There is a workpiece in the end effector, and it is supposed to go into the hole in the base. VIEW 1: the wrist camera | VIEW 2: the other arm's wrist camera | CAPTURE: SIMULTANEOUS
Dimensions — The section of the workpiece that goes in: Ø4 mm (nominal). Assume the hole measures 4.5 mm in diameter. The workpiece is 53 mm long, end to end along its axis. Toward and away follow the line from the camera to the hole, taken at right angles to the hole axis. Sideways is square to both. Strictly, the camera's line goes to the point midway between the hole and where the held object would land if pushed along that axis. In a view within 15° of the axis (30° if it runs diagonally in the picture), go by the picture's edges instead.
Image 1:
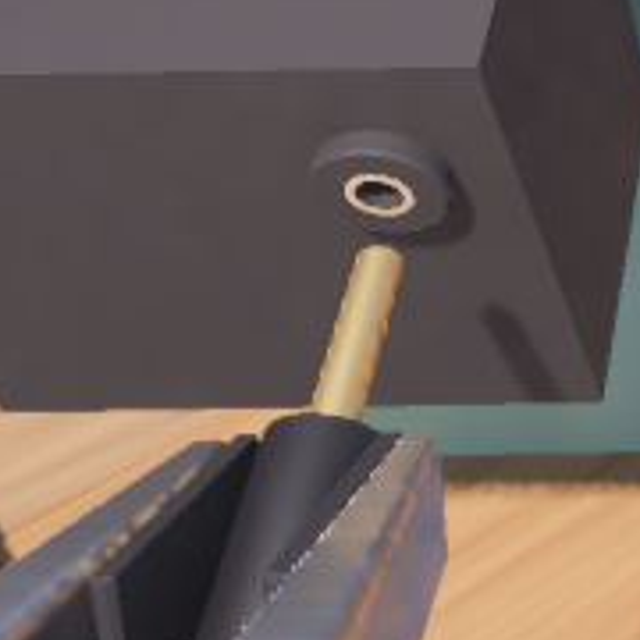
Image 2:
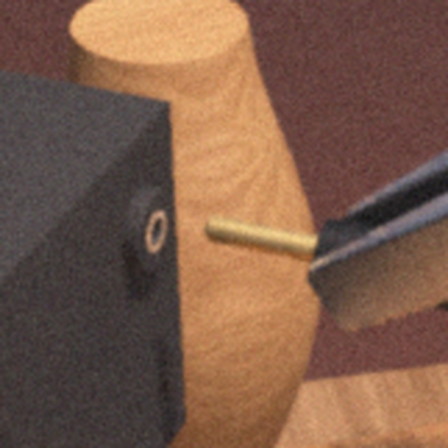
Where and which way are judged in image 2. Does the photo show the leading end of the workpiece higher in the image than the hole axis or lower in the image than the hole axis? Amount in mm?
2.1 mm higher
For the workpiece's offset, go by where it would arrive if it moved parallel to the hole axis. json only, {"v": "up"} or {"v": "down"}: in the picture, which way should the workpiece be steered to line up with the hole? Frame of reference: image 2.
{"v": "down"}
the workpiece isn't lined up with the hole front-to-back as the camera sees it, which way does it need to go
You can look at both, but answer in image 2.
forward, toward the camera
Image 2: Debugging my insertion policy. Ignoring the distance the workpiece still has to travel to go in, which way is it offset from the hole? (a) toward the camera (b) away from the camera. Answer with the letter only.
b
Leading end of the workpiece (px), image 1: [382, 254]
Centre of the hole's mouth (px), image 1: [379, 195]
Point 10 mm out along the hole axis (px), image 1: [351, 287]
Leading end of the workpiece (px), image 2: [208, 227]
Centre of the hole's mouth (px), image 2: [156, 231]
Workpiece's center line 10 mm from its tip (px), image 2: [272, 240]
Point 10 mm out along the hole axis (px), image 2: [219, 244]
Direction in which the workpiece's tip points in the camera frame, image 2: [-0.95, -0.20, 0.25]
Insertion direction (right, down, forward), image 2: [-0.95, -0.20, 0.25]
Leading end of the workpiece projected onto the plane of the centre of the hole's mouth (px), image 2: [162, 218]
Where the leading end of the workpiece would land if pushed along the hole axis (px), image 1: [401, 188]
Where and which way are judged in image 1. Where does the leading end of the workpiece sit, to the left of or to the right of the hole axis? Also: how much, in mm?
1.7 mm right
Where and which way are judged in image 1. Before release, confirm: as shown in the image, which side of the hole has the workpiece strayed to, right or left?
Right
